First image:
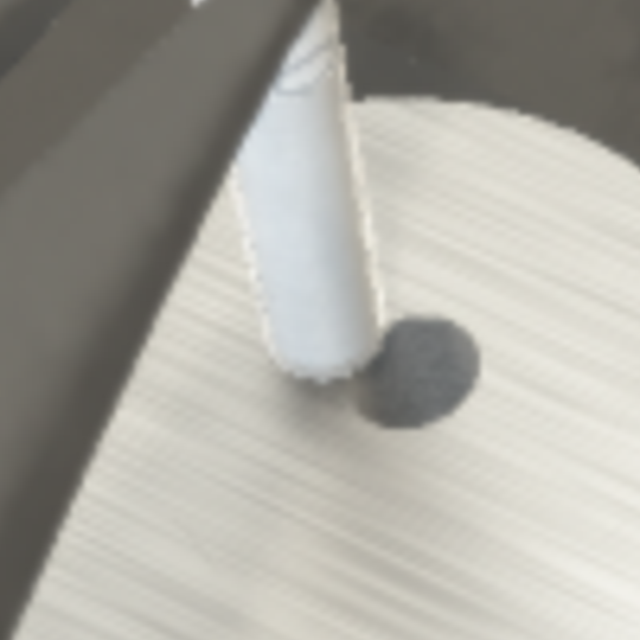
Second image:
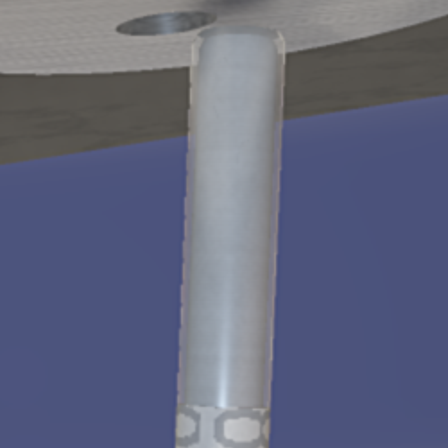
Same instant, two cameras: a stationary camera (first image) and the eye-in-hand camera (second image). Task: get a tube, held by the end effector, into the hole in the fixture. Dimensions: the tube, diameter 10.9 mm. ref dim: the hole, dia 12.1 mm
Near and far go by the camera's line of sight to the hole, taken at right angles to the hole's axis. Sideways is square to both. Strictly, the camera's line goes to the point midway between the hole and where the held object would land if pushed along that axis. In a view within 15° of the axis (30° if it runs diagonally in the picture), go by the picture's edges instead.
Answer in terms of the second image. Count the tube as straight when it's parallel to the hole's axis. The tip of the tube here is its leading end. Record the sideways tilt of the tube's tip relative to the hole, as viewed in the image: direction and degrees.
Right, 7.2°

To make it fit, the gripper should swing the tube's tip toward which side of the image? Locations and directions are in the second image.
Left

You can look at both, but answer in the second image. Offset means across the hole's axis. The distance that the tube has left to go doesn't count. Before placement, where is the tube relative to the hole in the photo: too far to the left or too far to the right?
It's too far to the right.

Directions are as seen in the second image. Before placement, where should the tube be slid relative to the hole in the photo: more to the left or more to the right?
It should be slid more to the left.

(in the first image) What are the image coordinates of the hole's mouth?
(413, 372)

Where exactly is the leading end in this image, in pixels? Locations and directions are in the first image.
(326, 331)

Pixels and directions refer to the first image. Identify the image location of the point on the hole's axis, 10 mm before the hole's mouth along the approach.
(390, 307)

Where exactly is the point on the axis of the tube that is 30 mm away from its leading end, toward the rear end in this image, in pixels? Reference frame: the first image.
(290, 143)

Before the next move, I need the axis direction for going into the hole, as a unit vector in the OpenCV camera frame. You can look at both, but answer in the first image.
[0.07, 0.68, 0.73]

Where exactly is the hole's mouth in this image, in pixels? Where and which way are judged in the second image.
(166, 24)

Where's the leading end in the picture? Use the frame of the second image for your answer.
(238, 34)

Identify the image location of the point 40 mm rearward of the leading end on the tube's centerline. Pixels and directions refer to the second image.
(224, 372)

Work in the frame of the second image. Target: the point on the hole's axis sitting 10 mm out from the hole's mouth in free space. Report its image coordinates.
(173, 108)

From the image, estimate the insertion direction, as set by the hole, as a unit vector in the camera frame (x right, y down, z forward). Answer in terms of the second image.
[-0.09, -1.00, -0.02]

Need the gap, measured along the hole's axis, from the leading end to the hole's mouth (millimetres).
2.1 mm

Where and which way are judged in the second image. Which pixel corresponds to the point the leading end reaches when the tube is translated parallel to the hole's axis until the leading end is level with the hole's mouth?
(237, 16)

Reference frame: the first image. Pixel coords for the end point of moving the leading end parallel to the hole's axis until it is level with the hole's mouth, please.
(331, 345)

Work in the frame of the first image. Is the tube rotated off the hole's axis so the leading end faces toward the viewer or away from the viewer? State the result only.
away

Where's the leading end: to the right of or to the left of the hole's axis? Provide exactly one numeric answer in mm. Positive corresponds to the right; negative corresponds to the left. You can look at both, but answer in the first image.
-5.9

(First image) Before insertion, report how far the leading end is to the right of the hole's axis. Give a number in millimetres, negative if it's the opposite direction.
-5.9
